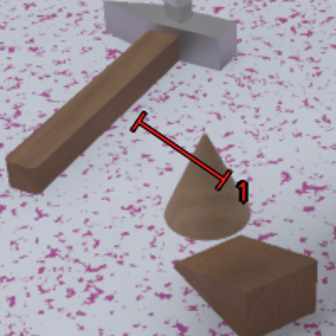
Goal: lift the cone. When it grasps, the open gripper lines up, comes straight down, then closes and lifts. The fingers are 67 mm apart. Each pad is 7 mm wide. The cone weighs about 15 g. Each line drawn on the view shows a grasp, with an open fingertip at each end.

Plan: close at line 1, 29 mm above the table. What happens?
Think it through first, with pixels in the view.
Open fingertips: (138, 121) and (223, 179)
Way in: clear.
The fingers overlap it by 19 mm from their tips.
Width at the pads: 17 mm
Once gripped, the pads press on it about 25° from head-on.
Weight: about 15 g
Center of mass: (206, 193), 1 mm horizontally from the middle of where it's gripped
The pads can hold that.
Answer: It's held firmly, and lifts cleanly.
